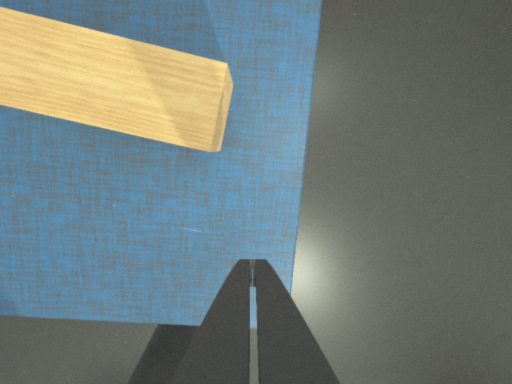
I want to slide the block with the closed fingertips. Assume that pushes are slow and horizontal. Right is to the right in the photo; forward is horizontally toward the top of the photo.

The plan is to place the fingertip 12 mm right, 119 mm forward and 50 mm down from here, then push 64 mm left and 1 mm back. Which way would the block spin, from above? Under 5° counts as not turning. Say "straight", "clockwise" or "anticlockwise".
straight
